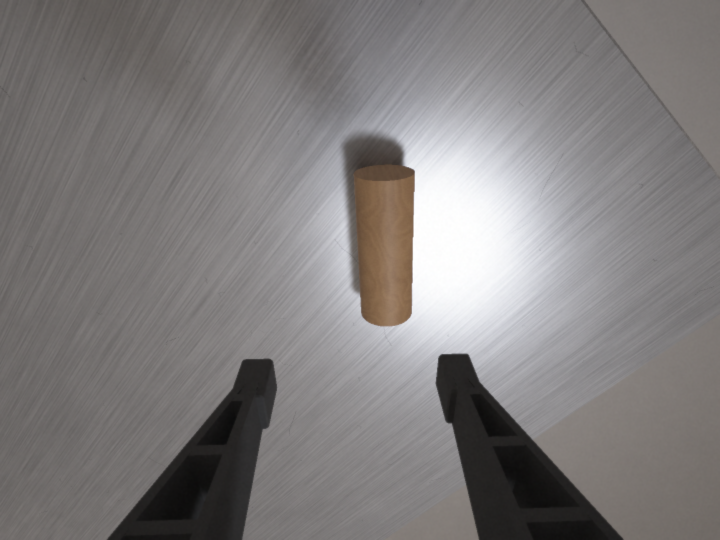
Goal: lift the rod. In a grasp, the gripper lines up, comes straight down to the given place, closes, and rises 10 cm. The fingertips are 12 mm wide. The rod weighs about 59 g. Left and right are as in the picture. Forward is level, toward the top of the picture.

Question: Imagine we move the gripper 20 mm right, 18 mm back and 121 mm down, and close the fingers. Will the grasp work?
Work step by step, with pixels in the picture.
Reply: Open fingertips: (340, 261) and (429, 259)
Their height above the table: 21 mm
Way in: clear.
The fingers overlap it by 15 mm from their tips.
Width at the pads: 34 mm
Once gripped, the pads press on it about 15° from head-on.
Weight: about 59 g
Center of mass: (385, 248), 7 mm horizontally from the middle of where it's gripped
The pads can hold that.
Answer: Yes

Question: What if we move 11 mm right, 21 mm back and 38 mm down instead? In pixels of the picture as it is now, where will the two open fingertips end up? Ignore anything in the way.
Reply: (317, 349) and (439, 346)

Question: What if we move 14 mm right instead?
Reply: (316, 373) and (477, 369)
